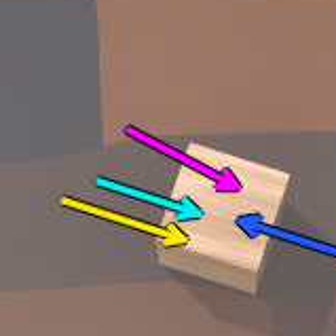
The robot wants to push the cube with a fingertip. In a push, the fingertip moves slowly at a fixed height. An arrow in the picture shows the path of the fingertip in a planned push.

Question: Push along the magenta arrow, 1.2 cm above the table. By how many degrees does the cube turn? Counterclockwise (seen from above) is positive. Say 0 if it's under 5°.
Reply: -37
